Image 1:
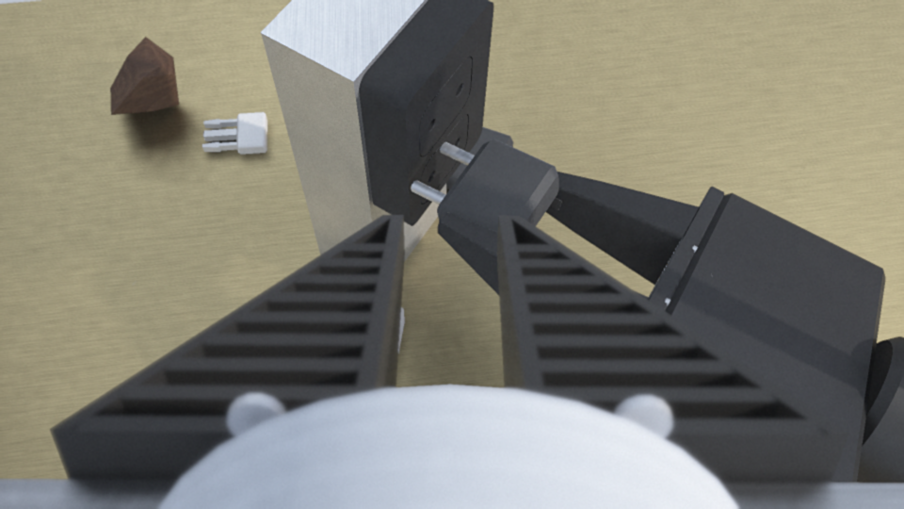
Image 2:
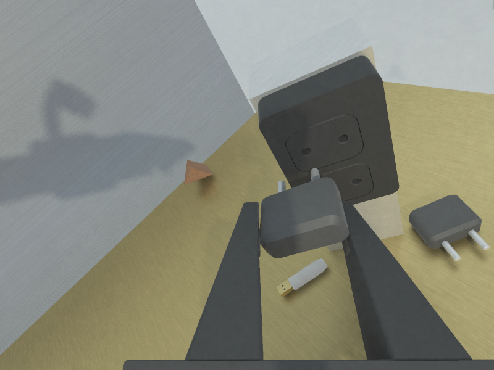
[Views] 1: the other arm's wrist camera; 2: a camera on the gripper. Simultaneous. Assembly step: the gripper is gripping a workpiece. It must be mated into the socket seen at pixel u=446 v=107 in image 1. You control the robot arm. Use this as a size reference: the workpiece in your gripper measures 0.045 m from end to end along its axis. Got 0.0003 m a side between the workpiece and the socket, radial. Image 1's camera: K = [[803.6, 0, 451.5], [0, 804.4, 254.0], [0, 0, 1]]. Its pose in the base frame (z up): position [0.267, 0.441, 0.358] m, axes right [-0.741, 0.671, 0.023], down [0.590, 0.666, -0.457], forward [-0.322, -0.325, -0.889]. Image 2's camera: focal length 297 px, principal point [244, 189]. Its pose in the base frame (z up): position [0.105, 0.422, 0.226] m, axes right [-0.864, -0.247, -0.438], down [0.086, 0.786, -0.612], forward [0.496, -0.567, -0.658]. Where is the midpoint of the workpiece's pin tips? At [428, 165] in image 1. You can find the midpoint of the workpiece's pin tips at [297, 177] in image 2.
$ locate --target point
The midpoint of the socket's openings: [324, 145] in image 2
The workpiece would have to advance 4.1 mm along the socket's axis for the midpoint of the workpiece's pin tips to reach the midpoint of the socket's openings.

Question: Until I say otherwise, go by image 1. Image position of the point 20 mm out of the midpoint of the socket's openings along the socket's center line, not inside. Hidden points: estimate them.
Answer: [493, 132]
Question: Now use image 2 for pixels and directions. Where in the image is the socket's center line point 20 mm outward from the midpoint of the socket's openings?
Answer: [332, 173]
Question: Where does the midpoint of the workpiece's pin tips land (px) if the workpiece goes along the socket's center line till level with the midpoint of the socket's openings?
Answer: [296, 171]
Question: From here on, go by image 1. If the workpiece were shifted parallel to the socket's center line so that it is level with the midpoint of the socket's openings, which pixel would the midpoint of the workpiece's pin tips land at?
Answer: [418, 160]
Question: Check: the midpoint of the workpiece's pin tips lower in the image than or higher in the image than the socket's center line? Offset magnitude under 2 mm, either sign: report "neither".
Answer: lower
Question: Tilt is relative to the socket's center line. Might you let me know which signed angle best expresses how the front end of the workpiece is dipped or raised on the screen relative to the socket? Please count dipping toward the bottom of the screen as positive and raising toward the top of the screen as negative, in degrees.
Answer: +3°
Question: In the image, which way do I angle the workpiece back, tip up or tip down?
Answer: Tip up
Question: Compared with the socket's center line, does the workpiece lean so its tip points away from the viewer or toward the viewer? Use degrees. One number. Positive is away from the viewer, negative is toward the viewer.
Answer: 7
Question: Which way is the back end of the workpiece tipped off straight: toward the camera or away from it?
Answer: The back end is tipped toward the camera.
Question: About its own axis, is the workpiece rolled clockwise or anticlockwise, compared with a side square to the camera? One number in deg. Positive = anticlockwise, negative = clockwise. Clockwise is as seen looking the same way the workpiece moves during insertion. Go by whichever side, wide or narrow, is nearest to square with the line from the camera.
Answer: -26
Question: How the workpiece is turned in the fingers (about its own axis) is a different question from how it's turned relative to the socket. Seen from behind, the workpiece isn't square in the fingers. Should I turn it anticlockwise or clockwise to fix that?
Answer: clockwise
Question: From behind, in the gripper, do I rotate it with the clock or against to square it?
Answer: with
